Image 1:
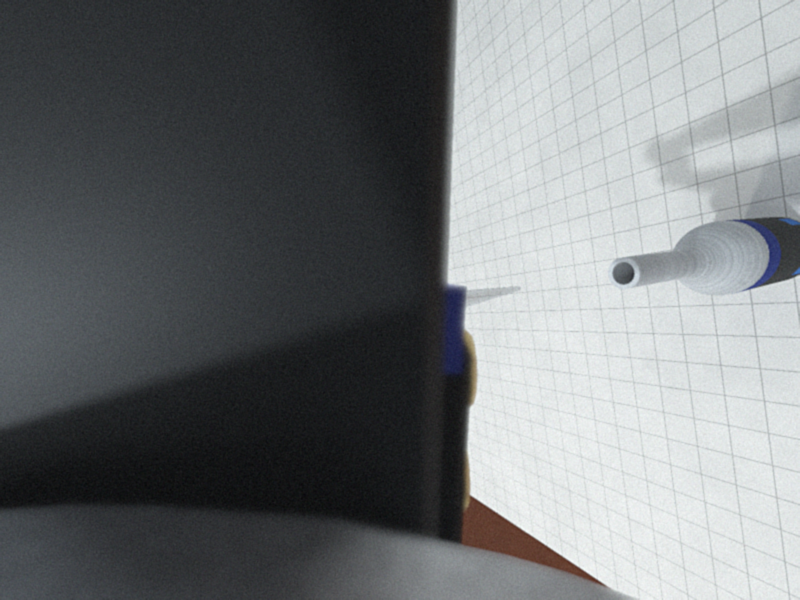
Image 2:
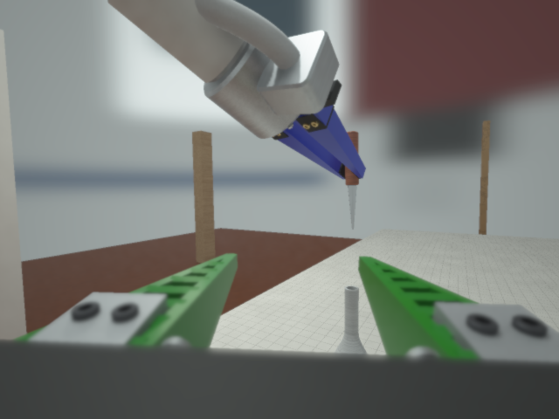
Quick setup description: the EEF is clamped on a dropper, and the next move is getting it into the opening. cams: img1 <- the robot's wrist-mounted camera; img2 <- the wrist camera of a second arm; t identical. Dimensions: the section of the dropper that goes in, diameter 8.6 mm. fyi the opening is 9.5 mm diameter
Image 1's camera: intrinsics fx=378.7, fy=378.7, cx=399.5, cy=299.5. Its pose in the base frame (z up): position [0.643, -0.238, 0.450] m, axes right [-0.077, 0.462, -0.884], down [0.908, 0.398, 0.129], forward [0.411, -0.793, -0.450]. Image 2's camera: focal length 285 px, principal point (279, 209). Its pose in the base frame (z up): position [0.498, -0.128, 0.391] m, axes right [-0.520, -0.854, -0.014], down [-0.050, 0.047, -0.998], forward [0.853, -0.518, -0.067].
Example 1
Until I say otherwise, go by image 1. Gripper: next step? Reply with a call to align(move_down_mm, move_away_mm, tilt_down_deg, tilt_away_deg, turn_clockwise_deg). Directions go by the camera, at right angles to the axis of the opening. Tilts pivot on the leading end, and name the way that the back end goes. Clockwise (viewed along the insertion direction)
align(0.5, -2.0, -2, -2, 0)
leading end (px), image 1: (519, 288)
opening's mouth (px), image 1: (623, 273)
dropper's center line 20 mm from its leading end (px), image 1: (473, 297)
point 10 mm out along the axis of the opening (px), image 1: (607, 275)
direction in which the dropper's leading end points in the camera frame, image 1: [0.89, -0.16, 0.42]
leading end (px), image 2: (352, 229)
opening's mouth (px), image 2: (351, 287)
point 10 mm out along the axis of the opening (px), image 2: (351, 277)
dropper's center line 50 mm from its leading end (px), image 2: (352, 176)
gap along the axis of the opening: 56 mm
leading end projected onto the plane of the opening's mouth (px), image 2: (352, 287)
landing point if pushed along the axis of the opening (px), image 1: (618, 272)
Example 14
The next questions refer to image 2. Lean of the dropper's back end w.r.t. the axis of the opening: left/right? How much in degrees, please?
left, 1 deg
